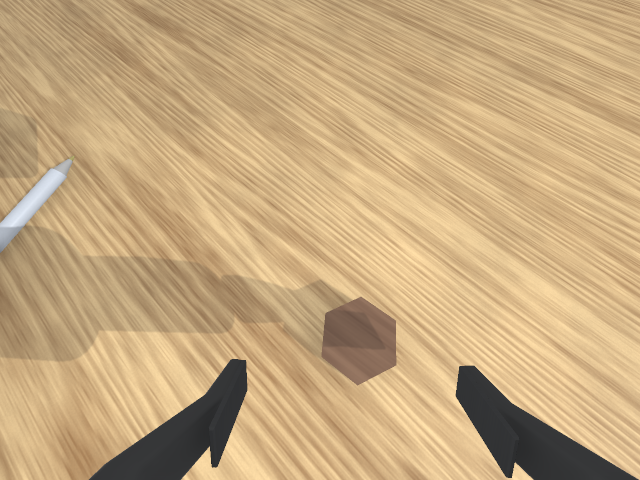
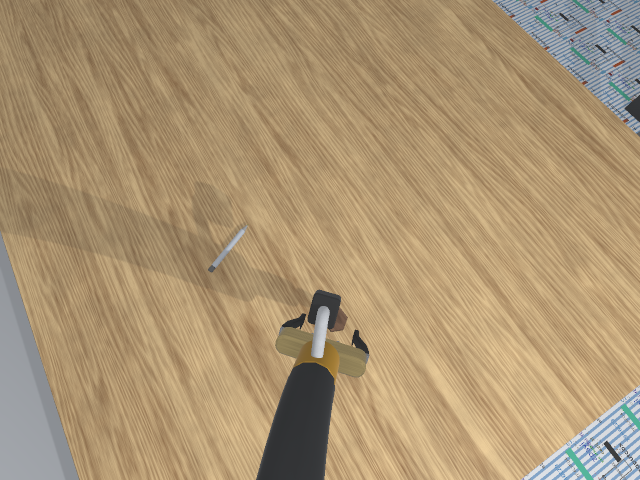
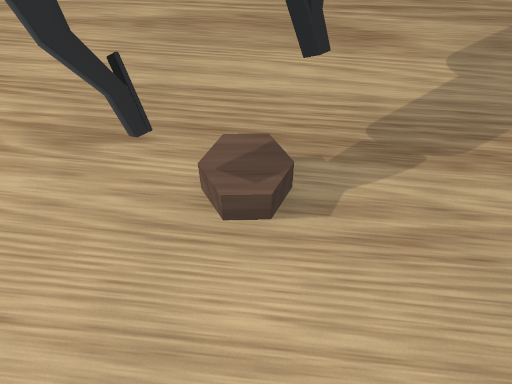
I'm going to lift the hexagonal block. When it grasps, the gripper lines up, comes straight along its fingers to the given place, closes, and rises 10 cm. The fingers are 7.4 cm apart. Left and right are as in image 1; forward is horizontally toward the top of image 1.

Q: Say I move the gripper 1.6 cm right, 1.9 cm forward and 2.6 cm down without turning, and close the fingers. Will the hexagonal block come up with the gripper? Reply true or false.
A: true
